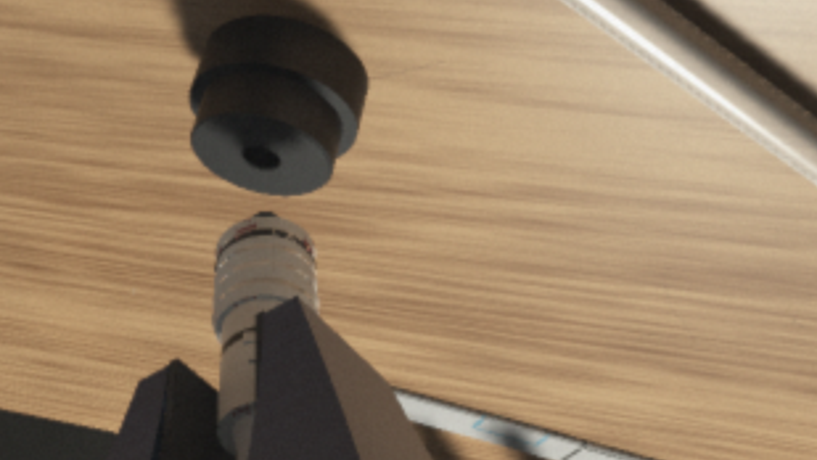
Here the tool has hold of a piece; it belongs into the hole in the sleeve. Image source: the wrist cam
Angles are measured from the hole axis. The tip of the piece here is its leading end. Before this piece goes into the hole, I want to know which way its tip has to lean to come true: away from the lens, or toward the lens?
Toward the lens
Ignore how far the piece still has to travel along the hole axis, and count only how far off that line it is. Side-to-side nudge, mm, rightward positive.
-3 mm
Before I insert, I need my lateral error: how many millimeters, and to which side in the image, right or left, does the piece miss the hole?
3 mm, right
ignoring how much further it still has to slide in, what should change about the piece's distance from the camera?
make it closer
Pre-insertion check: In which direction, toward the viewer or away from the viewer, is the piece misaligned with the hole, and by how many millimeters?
Away from the viewer, 3 mm
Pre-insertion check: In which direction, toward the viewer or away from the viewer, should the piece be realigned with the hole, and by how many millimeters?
Toward the viewer, 3 mm
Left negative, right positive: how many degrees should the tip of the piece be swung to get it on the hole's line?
10°
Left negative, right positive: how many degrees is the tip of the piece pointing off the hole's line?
-10°
